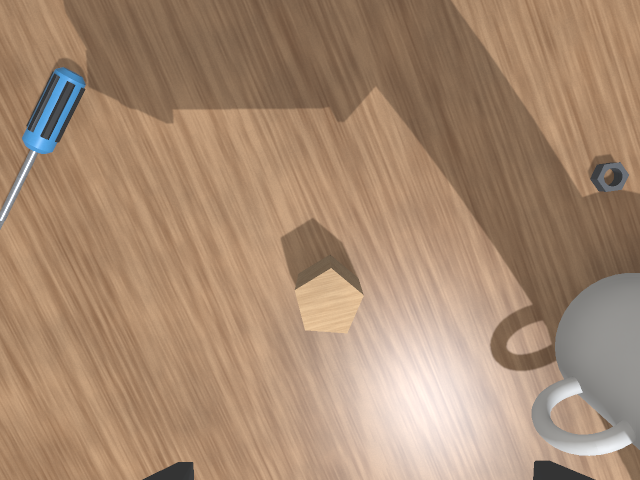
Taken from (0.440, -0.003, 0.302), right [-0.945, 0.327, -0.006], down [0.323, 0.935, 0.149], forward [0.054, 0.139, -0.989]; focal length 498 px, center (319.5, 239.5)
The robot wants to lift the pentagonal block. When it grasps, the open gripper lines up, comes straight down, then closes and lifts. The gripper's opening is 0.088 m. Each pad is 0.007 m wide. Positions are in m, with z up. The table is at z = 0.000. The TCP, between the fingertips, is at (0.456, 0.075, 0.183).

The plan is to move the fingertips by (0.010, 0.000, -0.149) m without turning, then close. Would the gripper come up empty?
No

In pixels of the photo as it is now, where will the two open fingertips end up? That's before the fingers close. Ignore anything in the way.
(246, 314) and (404, 313)

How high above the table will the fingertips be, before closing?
0.035 m

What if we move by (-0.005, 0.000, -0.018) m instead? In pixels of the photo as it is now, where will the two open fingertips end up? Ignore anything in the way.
(226, 429) and (524, 428)
